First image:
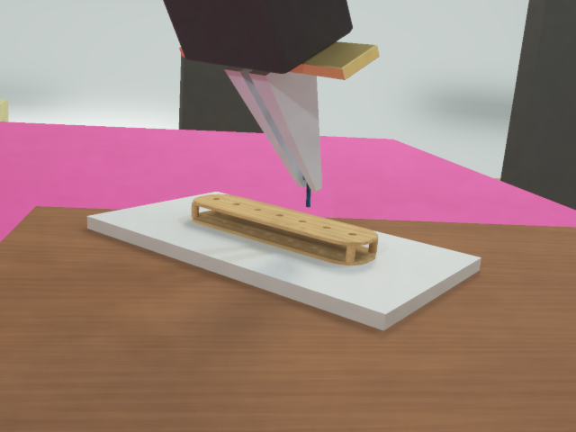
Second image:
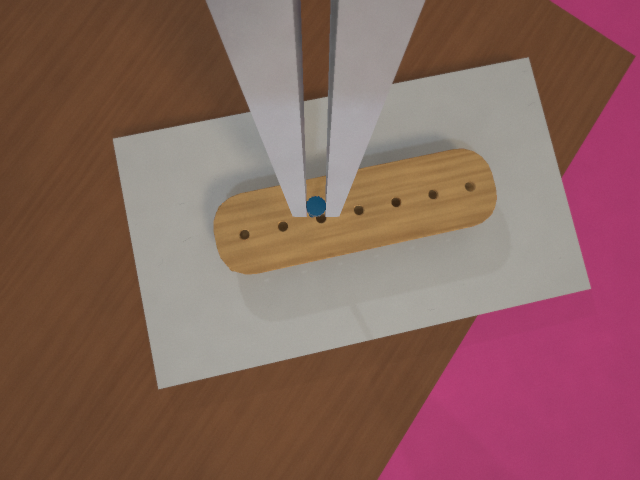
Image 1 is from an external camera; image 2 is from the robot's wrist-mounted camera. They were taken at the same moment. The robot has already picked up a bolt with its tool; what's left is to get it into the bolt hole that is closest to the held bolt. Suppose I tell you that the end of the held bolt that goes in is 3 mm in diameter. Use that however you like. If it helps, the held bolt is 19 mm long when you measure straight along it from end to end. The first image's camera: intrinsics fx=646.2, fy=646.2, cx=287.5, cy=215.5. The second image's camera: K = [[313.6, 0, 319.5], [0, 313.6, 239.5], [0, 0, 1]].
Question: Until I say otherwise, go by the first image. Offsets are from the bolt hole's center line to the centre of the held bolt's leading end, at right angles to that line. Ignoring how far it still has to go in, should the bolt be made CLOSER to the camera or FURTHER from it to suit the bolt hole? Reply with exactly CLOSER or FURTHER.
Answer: FURTHER
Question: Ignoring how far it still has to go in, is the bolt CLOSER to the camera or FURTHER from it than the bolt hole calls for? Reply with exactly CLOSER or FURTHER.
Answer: CLOSER
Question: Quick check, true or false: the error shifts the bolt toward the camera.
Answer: True
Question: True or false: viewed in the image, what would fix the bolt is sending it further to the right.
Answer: False
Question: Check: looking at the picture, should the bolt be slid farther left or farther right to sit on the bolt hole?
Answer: Farther left
